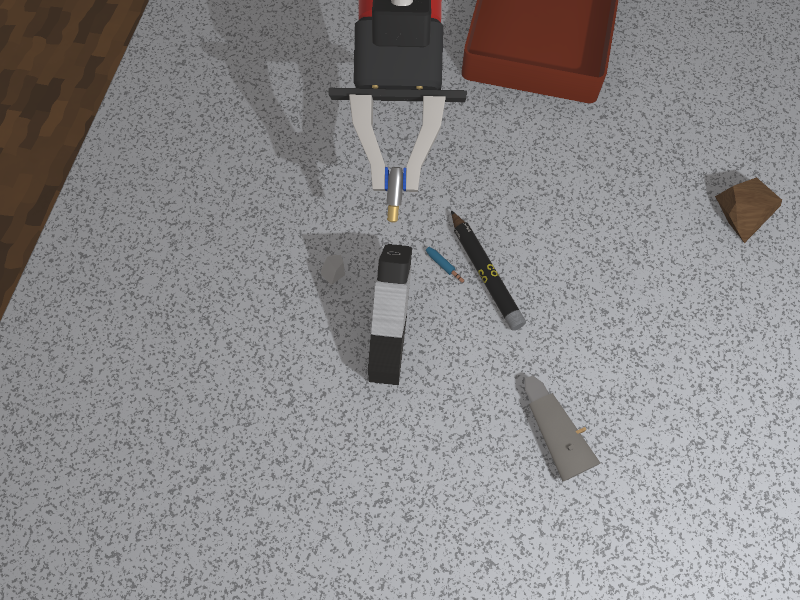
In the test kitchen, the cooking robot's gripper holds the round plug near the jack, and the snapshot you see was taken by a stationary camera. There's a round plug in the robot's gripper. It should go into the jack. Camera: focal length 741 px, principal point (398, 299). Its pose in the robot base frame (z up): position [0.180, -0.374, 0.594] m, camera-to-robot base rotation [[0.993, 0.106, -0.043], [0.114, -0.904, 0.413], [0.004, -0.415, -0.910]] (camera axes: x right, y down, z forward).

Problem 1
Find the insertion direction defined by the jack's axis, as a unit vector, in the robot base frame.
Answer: [0.00, -0.75, -0.66]

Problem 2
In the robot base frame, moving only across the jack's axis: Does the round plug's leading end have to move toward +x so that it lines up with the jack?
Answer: yes

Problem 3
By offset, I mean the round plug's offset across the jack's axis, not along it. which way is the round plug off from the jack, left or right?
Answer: left

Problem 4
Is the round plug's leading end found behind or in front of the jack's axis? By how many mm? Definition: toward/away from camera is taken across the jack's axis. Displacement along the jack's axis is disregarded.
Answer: Can't tell exactly from this view: somewhere between 14.0 mm in front and 1.0 mm behind. I'd look again from closer, or from another side.

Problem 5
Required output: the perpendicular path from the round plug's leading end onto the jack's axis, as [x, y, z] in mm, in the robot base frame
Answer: [3.3, 1.2, -1.3]

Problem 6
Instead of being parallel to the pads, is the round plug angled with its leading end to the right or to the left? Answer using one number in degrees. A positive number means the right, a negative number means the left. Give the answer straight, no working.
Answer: -4

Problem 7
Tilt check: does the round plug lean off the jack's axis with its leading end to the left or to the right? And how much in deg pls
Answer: 0 deg
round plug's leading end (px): (392, 221)
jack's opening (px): (393, 253)
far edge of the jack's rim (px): (393, 252)
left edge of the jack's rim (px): (388, 252)
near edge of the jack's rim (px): (393, 254)
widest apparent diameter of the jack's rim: 11 px
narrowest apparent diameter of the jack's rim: 3 px
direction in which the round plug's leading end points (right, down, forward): [-0.09, 0.95, 0.29]
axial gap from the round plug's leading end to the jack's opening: 26.3 mm
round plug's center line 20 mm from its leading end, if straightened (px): (394, 196)
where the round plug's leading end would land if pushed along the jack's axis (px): (389, 253)
